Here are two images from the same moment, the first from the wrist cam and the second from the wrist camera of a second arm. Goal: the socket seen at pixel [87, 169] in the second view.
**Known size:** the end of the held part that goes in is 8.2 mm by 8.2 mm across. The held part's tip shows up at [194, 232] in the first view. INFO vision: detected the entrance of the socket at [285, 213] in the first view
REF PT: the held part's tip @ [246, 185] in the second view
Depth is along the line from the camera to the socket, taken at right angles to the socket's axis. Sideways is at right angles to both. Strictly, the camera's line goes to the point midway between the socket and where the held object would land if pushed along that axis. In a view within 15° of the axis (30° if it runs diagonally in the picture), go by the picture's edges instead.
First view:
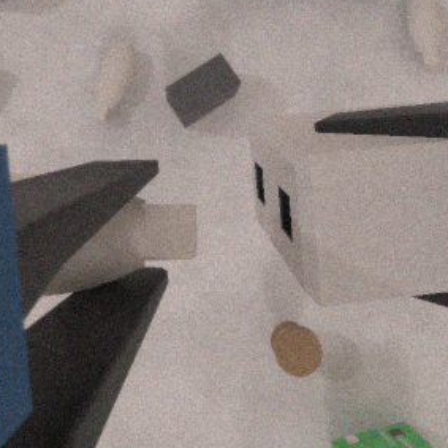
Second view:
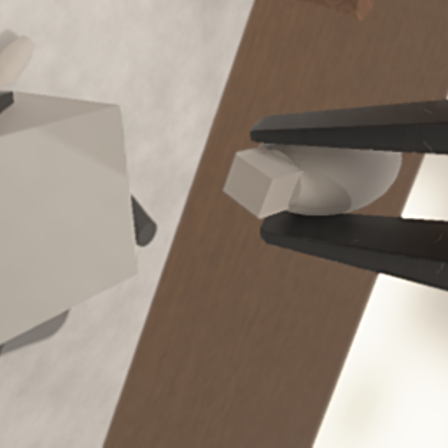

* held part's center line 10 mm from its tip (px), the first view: [134, 232]
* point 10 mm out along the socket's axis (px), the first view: [236, 218]
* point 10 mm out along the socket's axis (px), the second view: [127, 155]
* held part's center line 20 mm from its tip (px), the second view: [308, 167]
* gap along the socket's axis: 2.01 cm
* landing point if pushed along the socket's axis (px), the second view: [168, 221]
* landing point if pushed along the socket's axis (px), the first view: [311, 219]

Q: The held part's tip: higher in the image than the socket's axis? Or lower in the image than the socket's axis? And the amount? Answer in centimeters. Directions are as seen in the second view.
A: 1.24 cm lower

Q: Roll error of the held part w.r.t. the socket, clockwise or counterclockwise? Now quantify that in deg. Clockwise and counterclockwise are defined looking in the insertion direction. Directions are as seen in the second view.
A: 23° counterclockwise

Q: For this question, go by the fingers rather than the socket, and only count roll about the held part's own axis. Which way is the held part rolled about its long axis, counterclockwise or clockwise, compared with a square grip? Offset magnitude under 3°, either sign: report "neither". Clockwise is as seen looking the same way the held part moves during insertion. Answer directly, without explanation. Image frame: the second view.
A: counterclockwise

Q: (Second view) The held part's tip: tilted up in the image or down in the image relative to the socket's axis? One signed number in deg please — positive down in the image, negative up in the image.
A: -5

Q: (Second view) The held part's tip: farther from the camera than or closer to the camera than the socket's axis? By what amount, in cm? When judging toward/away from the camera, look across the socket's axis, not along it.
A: 1.54 cm closer

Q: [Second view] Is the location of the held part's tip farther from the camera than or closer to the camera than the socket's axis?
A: closer

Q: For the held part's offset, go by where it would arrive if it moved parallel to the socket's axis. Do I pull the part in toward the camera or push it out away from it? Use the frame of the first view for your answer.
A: Push it out away from the camera, 19.8 mm.

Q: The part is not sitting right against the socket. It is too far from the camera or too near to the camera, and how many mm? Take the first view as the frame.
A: Too near to the camera, by 19.8 mm.
